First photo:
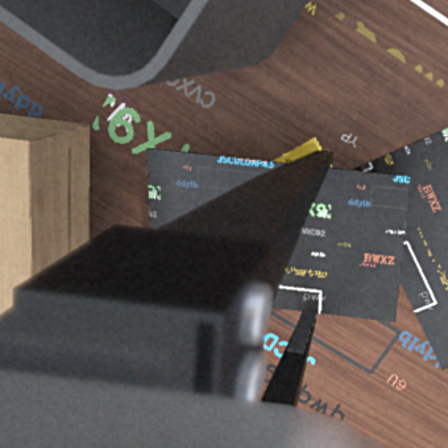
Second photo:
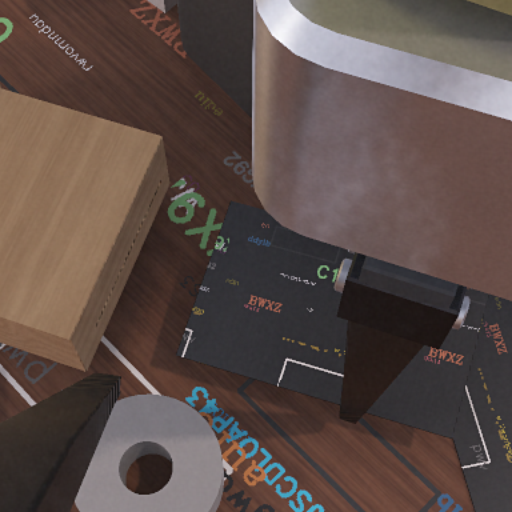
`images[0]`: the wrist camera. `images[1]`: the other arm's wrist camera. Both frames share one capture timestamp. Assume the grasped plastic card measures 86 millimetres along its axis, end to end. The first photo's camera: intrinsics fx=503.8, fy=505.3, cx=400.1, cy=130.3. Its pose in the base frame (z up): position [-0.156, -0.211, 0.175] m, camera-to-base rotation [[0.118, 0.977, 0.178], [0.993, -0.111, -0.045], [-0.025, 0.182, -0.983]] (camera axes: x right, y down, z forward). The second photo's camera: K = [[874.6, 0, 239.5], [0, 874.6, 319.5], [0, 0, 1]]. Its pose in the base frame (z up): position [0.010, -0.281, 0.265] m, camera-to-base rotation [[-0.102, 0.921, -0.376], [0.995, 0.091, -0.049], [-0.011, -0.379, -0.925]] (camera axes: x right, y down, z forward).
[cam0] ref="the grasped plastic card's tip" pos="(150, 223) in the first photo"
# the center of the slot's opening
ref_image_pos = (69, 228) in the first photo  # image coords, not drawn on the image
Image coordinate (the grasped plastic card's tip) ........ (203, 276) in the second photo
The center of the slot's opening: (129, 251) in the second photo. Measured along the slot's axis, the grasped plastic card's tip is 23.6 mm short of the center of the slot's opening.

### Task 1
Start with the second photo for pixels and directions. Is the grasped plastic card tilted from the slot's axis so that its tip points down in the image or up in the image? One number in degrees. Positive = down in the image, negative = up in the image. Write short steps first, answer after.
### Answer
Tip at (203, 276)
50 mm back along its center line: (357, 320)
If it were straight, that would be at (356, 324)
The difference has a component of 4.7 px up in the image
At about 3.26 px/mm, that's 4.7 / 3.26 = 1.4 mm
Its tail end leans asin(1.4 / 50) = 2° that way, so its tip points down in the image
So: 2
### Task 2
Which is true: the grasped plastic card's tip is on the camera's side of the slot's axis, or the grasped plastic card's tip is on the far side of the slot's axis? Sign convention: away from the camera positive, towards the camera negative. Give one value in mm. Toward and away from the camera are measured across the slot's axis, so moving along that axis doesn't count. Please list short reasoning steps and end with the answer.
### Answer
The second photo: tip at (203, 276), slot at (129, 251)
The first photo: tip at (150, 223), slot at (69, 228)
Let g be the gap along the axis, d the offset away from the second photo's camera, and s the offset downward in the second photo
s ≈ 0.3 mm
In the second photo it looks 24.4 mm out along the axis: 0.96 g + 0.28 d = 24.4
In the first photo it looks -4.6 mm across the axis (down is positive): -0.75 d + 0.66 s = -4.6
Solving: g = 23.6 mm, d = 6.4 mm
So: 6.4
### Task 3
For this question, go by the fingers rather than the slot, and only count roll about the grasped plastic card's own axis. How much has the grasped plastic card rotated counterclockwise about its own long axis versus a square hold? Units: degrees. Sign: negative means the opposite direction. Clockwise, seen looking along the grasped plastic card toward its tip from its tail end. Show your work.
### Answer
Across its tip, its midline runs from (177, 351) to (229, 205)
Square in the fingers, that would run from (176, 348) to (229, 208)
So it's rolled about 5° counterclockwise
So: 5
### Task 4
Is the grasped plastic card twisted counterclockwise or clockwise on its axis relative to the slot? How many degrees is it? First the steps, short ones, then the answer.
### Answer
Across its tip, its midline runs from (177, 351) to (229, 205)
Matched to the slot, that would run from (176, 348) to (229, 208)
So it's rolled about 5° counterclockwise
So: counterclockwise, 5°
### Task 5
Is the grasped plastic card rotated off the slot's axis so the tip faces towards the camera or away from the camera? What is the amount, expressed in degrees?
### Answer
away, 1°
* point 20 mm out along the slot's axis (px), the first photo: (129, 235)
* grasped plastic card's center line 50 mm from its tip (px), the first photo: (296, 240)
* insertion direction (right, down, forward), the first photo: [-0.99, -0.12, 0.00]
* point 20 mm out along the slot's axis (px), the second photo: (189, 270)
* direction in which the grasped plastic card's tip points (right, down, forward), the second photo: [-0.95, -0.28, 0.15]
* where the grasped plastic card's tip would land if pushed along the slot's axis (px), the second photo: (134, 254)
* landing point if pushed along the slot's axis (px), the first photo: (81, 215)
